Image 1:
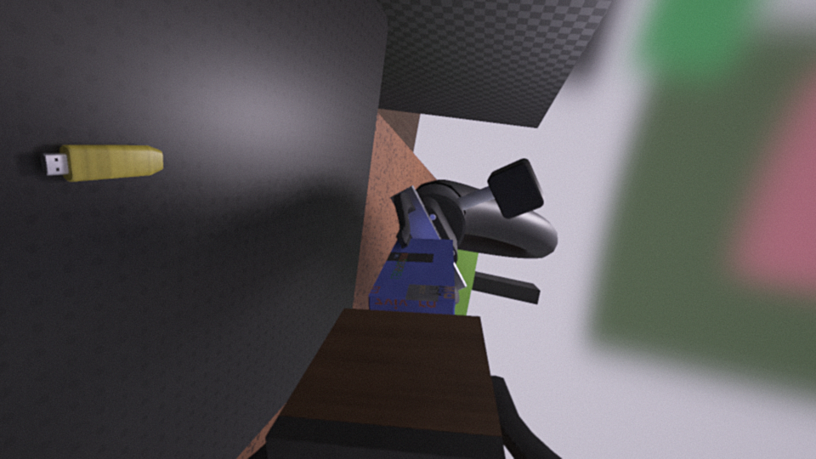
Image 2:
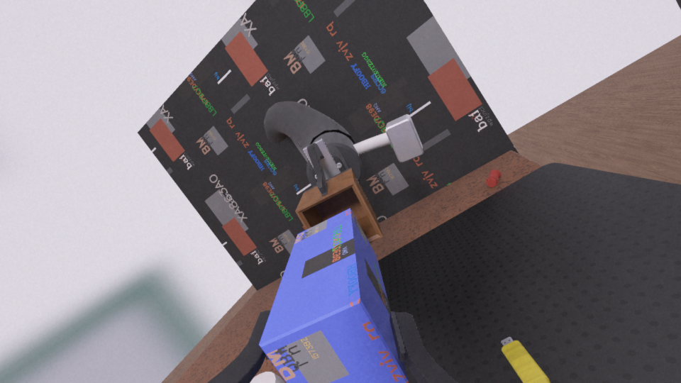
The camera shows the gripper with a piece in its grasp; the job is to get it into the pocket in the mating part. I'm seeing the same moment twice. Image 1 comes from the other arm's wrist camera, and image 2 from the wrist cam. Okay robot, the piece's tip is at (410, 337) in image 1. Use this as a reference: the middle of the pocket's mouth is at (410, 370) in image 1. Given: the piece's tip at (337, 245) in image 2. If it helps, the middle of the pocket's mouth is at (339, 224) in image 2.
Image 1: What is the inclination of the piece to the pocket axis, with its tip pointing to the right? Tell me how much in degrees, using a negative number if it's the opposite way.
0

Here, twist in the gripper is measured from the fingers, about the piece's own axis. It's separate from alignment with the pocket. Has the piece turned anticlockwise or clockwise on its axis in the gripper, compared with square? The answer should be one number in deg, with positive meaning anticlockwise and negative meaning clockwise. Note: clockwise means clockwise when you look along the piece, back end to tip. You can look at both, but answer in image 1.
29

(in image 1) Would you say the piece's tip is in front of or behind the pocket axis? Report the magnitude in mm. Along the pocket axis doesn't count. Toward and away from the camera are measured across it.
3 mm behind

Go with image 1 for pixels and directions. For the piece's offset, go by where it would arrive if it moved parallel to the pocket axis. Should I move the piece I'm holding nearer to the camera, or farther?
I should move it nearer.

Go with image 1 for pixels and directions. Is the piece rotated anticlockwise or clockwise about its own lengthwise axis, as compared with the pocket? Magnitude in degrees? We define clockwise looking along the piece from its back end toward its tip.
0°

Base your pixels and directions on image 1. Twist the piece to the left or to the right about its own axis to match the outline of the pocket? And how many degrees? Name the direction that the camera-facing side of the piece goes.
0°

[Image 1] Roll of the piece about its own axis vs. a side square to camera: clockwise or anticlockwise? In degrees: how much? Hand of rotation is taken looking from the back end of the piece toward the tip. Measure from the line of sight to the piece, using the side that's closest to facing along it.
9° clockwise

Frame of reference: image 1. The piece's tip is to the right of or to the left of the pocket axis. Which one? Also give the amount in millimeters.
2 mm left

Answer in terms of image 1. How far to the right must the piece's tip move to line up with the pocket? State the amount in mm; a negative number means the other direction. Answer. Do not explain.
2
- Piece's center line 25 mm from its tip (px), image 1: (416, 309)
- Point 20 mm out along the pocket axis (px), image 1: (415, 339)
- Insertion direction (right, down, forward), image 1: [-0.11, 0.26, -0.96]
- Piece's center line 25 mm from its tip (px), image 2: (337, 265)
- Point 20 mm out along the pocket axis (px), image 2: (339, 236)
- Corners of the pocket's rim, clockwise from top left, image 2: (301, 213), (352, 187), (377, 235), (328, 258)
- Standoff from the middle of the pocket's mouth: 25 mm
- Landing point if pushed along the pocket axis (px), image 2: (338, 229)
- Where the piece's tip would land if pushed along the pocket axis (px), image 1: (403, 377)
